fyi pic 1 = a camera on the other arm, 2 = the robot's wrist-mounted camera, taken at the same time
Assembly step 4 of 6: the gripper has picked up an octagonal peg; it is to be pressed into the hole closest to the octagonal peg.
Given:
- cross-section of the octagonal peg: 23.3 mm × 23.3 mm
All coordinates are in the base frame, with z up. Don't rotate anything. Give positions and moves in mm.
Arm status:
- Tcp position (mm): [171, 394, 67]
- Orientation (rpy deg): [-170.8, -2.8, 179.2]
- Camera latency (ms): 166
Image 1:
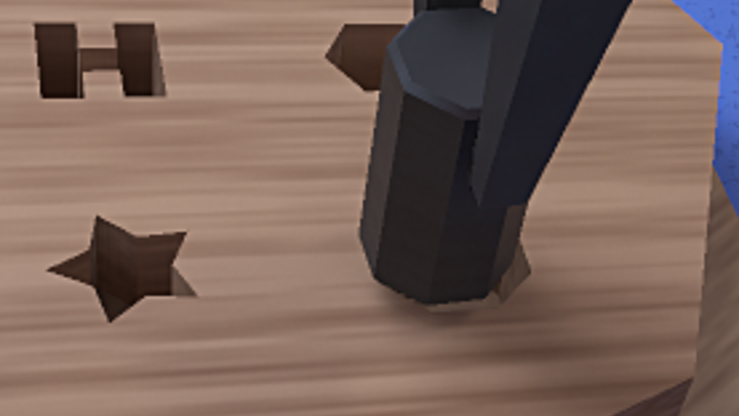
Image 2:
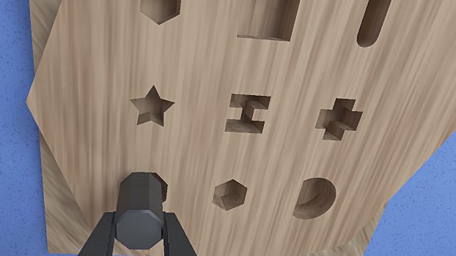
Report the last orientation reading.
[-170.8, -2.8, 179.2]
